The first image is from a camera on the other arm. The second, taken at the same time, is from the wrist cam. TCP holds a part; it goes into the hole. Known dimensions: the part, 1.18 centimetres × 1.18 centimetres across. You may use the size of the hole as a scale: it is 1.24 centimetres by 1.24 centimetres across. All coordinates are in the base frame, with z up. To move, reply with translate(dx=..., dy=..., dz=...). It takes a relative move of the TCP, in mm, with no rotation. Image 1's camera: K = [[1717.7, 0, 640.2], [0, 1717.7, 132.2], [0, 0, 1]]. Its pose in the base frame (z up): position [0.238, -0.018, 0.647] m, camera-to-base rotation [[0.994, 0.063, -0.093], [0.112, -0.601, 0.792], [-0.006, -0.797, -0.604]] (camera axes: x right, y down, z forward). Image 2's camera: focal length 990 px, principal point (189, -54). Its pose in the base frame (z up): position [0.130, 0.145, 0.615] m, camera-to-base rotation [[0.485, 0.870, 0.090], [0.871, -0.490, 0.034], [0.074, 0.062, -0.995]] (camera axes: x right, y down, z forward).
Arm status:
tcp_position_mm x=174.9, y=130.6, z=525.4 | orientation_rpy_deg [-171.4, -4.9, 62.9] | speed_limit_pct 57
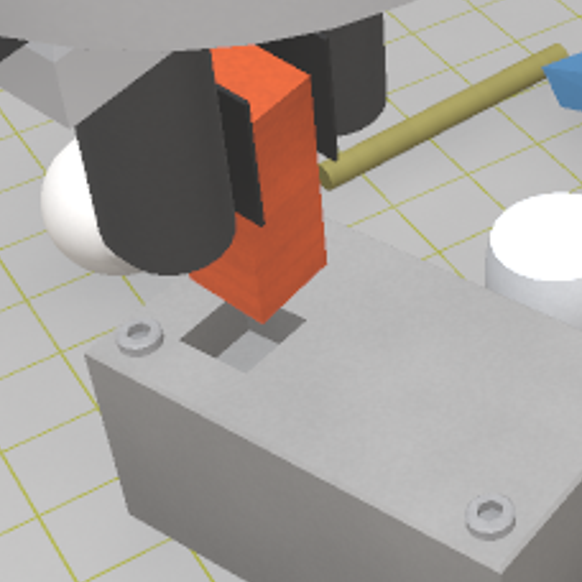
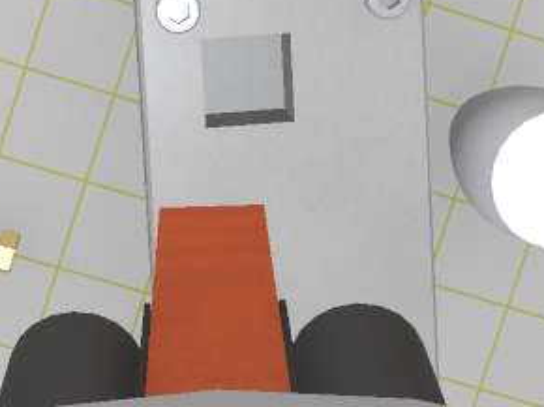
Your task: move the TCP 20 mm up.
translate(dx=0.0, dy=0.0, dz=20.0)
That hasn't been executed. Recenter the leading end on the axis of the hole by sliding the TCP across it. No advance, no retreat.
translate(dx=-9.7, dy=13.5, dz=0.0)
